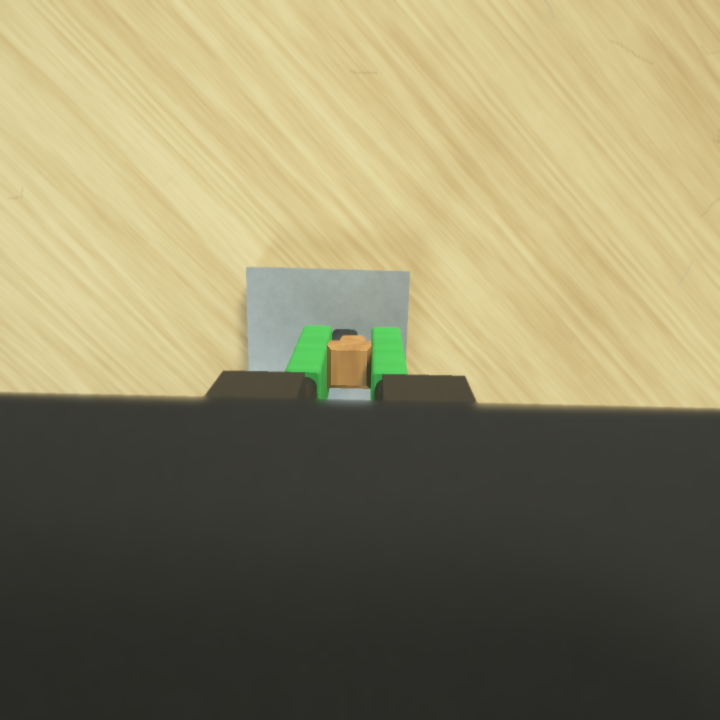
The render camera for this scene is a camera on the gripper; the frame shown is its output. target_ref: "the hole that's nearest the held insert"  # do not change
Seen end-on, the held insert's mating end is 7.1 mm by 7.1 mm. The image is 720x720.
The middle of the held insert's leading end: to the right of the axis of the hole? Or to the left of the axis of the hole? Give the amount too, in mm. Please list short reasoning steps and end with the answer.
Tip at (353, 347), hole at (344, 341)
Gap along the axis ≈ 15.8 mm
Pushed straight in, it lands at (354, 338)
Its miss has a component of 10.2 px to the right
Scale that way ≈ 3.17 px/mm
Offset = 10.2 / 3.17 = 3.2 mm
=> 3.2 mm right
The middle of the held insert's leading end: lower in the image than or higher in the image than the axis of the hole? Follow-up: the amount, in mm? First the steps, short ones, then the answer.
Tip at (353, 347), hole at (344, 341)
Gap along the axis ≈ 15.8 mm
Pushed straight in, it lands at (354, 338)
Its miss has a component of 3.4 px toward the top of the picture
Scale that way ≈ 3.13 px/mm
Offset = 3.4 / 3.13 = 1.1 mm
=> 1.1 mm higher
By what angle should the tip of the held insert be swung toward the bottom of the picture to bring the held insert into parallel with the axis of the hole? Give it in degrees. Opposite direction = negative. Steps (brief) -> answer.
Tip at (353, 347)
20 mm back along its center line: (350, 362)
If it were straight, that would be at (350, 363)
The difference has a component of 1.4 px toward the top of the picture
At about 4.08 px/mm, that's 1.4 / 4.08 = 0.3 mm
Its back end leans asin(0.3 / 20) = 1° that way, so its tip points toward the bottom of the picture
=> -1
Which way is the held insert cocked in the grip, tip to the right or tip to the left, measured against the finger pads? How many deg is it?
0°
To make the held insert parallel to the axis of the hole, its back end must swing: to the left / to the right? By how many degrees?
0°
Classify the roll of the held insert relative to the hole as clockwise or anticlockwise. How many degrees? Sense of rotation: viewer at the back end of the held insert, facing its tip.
1° anticlockwise
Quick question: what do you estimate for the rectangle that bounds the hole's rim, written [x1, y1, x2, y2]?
[331, 328, 358, 354]
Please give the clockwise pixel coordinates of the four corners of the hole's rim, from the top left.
(332, 328), (358, 329), (357, 354), (331, 354)
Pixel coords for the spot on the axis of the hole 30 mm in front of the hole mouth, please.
(338, 362)
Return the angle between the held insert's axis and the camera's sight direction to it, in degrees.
10
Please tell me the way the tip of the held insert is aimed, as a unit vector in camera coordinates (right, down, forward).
[0.02, -0.20, 0.98]
